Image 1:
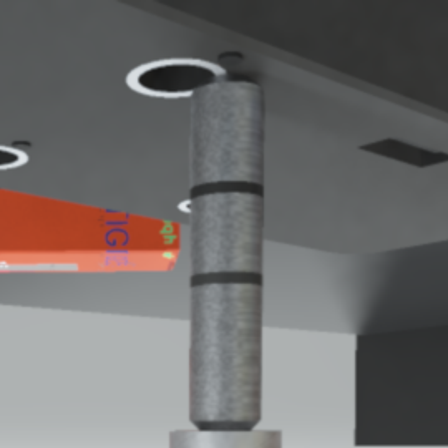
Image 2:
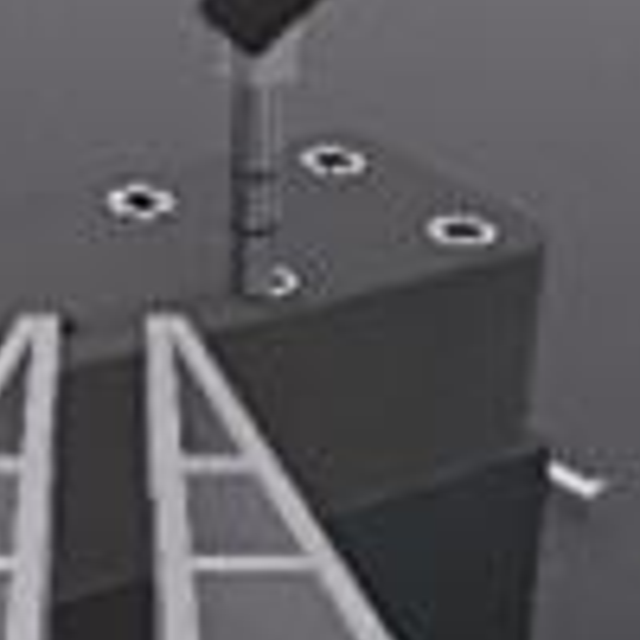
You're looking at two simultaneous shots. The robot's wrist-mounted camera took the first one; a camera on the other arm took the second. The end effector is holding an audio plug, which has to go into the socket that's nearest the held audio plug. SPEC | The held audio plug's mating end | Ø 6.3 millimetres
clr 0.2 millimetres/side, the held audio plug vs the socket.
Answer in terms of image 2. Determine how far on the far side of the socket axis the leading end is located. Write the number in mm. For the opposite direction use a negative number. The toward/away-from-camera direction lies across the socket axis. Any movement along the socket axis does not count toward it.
-4
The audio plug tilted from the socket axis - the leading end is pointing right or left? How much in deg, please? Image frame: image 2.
right, 1°
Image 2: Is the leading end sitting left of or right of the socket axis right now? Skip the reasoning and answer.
left
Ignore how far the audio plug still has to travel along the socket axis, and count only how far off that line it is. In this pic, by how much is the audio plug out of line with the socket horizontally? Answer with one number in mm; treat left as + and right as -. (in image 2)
+2 mm
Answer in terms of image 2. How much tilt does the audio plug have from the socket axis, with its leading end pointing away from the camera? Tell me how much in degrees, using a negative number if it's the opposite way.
0
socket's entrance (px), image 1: [176, 78]
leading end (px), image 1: [227, 82]
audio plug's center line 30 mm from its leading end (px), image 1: [225, 431]
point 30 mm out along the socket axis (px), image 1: [176, 428]
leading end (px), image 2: [249, 290]
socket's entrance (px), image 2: [262, 279]
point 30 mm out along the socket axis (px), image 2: [276, 65]
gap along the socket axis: 0 mm
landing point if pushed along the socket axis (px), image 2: [249, 292]
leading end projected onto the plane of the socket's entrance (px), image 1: [227, 80]
